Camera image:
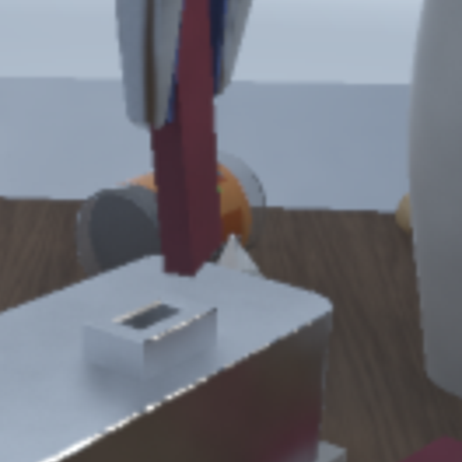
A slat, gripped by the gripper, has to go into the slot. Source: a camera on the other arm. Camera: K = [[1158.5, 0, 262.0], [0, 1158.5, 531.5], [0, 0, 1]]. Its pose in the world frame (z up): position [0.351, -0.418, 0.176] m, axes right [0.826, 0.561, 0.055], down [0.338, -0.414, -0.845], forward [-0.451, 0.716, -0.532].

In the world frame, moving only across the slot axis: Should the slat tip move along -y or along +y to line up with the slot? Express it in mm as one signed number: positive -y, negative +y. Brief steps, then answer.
Move right ≈ -9.3 mm, along [0.79, 0.61, 0.00]
Move to the far side ≈ 16.5 mm, along [-0.61, 0.79, 0.00]
y: -9.3 × 0.61 + 16.5 × 0.79 = 7.4 mm
So: -7.4

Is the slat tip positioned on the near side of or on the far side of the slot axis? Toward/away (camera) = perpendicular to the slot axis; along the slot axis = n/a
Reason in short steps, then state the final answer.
Tip at (193, 258), slot at (151, 314)
Gap along the axis ≈ 19.6 mm
Pushed straight in, it lands at (191, 343)
Its miss has a component of 28.0 px to the near side
Scale that way ≈ 1.7 px/mm
Offset = 28.0 / 1.7 = 16.5 mm
So: near side

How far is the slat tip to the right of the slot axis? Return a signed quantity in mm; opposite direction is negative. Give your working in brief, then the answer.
Tip at (193, 258), slot at (151, 314)
Gap along the axis ≈ 19.6 mm
Pushed straight in, it lands at (191, 343)
Its miss has a component of 41.0 px right
Scale that way ≈ 4.4 px/mm
Offset = 41.0 / 4.4 = 9.3 mm
So: +9.3

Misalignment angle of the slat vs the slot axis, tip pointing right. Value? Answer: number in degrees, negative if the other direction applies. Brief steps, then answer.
Tip at (193, 258)
30 mm back along its center line: (182, 119)
If it were straight, that would be at (197, 112)
The difference has a component of 14.8 px left
At about 5.06 px/mm, that's 14.8 / 5.06 = 2.9 mm
Its top leans asin(2.9 / 30) = 6° that way, so its tip points right
So: +6

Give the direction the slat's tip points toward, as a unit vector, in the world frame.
[-0.01, 0.17, -0.99]

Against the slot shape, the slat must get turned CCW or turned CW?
CW

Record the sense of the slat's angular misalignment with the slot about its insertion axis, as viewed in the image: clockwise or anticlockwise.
anticlockwise

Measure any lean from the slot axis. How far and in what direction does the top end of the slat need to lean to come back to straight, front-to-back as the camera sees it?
8° away from the camera

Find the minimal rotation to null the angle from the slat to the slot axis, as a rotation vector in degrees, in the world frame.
[-10, -1, 0]

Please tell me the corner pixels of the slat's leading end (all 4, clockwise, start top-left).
(194, 239), (222, 243), (193, 278), (163, 273)

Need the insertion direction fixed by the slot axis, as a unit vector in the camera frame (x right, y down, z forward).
[-0.06, 0.84, 0.53]

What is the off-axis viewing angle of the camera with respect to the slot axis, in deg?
68

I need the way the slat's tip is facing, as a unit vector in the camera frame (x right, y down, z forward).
[0.03, 0.76, 0.65]

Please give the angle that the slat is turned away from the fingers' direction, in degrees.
11
